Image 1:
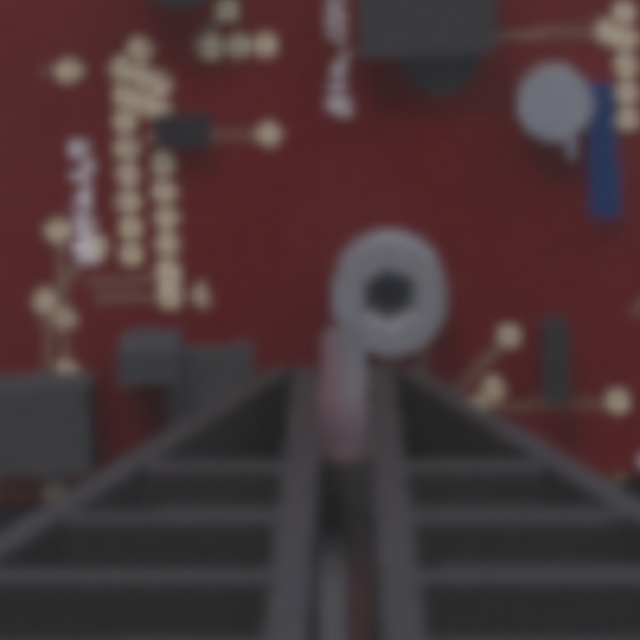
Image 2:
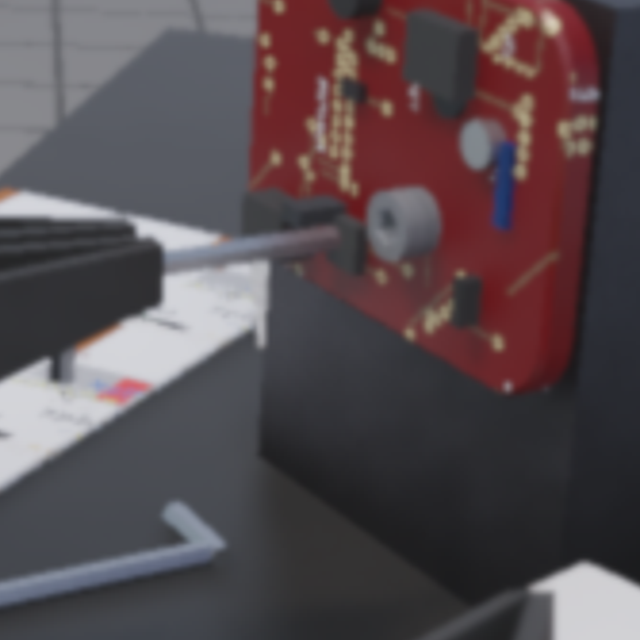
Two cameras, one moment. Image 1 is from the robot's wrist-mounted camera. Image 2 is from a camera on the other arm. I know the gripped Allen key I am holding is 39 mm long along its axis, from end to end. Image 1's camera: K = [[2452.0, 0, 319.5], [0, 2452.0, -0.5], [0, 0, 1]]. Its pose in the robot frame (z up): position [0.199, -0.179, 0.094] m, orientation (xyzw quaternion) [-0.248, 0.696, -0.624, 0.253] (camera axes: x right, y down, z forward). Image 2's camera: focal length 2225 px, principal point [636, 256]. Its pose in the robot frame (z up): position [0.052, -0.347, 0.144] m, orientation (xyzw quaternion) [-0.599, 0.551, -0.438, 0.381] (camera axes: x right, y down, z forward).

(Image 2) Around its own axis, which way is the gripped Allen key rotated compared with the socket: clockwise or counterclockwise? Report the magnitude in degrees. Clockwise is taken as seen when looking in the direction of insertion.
Hard to tell from this view: probably between 16° clockwise and 18° counterclockwise. A closer look or another angle would help.
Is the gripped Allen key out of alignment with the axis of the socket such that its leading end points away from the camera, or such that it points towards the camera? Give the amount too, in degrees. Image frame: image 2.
0°
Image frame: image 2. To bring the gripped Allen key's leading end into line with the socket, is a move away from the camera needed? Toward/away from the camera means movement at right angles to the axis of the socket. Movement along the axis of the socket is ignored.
No
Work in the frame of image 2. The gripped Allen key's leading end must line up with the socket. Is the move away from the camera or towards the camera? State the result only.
Towards
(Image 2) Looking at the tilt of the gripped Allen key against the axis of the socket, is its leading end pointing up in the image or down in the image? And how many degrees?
0°
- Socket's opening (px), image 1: [389, 299]
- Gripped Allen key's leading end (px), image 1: [343, 342]
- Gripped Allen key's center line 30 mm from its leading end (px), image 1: [344, 449]
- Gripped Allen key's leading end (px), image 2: [334, 238]
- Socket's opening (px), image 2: [386, 226]
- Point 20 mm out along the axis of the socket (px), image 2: [250, 247]
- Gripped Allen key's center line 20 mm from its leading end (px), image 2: [196, 259]
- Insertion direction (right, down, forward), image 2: [0.76, -0.14, 0.64]
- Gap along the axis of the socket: 5.3 mm
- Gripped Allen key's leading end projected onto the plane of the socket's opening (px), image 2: [369, 232]
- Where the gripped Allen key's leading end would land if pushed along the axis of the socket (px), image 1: [343, 327]
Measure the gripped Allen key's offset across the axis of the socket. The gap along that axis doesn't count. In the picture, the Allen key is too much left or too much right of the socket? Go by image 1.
Too much left
